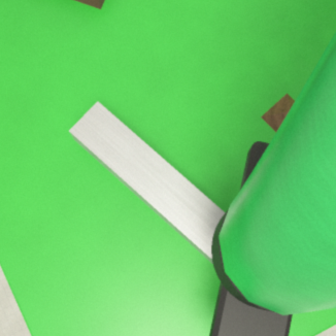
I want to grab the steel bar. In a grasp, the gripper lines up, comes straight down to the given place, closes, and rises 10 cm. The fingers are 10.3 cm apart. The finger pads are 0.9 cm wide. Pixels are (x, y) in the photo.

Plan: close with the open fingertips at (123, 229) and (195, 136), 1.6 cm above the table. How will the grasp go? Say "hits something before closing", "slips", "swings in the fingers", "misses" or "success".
success
